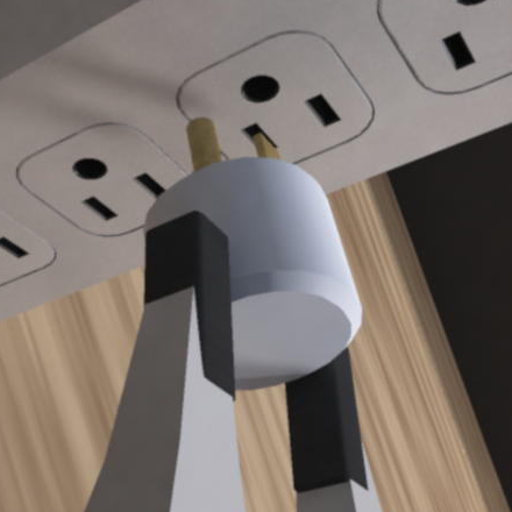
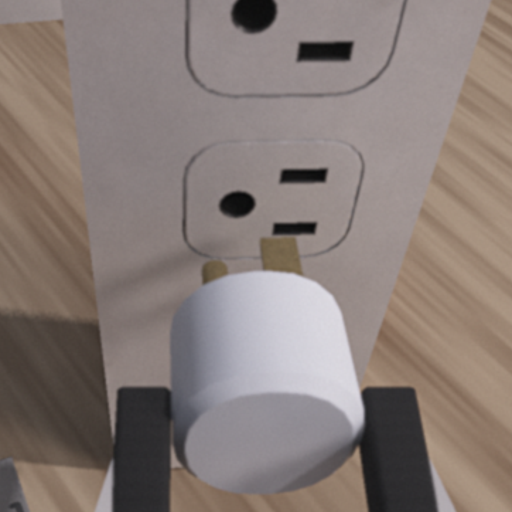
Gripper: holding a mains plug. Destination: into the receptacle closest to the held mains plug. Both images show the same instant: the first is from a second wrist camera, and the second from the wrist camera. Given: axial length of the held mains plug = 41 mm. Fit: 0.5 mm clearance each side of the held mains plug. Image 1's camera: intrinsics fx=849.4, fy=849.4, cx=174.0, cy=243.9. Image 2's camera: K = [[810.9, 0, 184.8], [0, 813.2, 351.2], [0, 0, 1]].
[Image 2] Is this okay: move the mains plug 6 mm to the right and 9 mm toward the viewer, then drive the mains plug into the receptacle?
Not yet. Tilt the mains plug's tail end 8° away from the viewer, pivoting on its tip. Then make that move, and push it straight in.
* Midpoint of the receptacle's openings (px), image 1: [276, 108]
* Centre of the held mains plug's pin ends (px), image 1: [218, 144]
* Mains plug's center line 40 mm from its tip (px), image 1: [262, 341]
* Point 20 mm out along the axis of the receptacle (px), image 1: [287, 201]
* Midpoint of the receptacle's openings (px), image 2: [270, 204]
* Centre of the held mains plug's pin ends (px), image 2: [246, 267]
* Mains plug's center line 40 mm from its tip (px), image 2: [268, 443]
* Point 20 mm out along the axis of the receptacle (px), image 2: [283, 290]
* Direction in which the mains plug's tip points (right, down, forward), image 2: [-0.03, -0.73, 0.69]
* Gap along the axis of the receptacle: 6 mm
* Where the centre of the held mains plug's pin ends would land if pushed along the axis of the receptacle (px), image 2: [243, 242]
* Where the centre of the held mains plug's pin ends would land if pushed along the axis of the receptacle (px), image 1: [217, 117]
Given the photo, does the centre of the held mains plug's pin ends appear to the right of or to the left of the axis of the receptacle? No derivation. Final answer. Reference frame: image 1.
Left
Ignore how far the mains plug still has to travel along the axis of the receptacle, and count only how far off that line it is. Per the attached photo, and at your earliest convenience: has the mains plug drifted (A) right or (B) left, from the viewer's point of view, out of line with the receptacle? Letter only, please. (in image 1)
B
